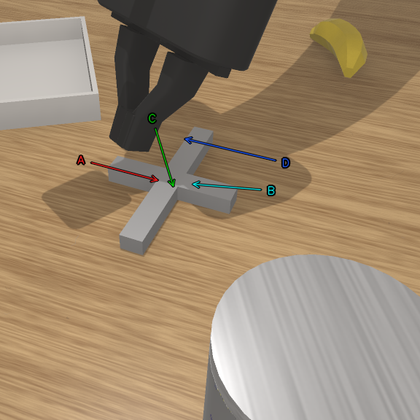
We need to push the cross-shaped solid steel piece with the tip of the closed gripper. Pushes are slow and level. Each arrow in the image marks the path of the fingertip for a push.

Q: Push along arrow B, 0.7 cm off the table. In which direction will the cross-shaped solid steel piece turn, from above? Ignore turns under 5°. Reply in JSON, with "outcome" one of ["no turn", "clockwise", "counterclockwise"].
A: {"outcome": "clockwise"}
